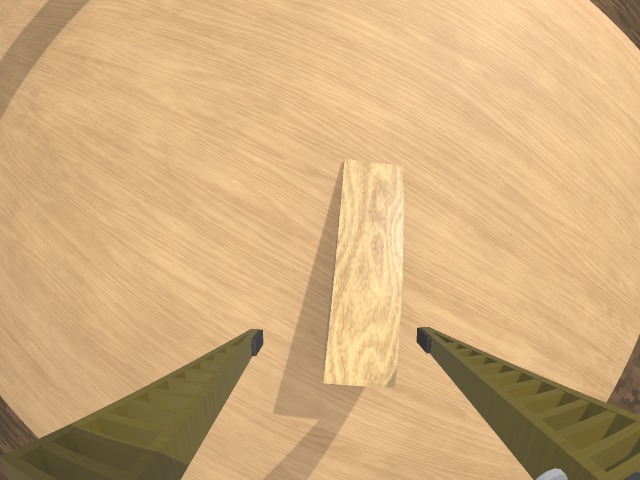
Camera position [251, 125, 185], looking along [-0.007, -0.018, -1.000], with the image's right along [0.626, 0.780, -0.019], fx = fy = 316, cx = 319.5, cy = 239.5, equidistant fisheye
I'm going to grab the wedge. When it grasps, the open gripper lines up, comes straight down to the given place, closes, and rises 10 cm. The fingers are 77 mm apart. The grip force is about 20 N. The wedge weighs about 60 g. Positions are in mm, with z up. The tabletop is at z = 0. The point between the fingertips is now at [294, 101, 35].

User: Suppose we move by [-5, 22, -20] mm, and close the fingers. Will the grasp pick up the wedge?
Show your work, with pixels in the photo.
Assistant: Open fingertips: [294, 294] and [431, 292]
Their height above the table: 15 mm
Way in: clear.
The fingers overlap it by 18 mm from their tips.
Width at the pads: 35 mm
Once gripped, the pads press on it about 5° from head-on.
Weight: about 60 g
Center of mass: [363, 293], 1 mm horizontally from the middle of where it's gripped
The pads can hold that.
Answer: Yes.

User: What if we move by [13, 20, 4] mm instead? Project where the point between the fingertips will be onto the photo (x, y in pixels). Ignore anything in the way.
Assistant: [390, 333]
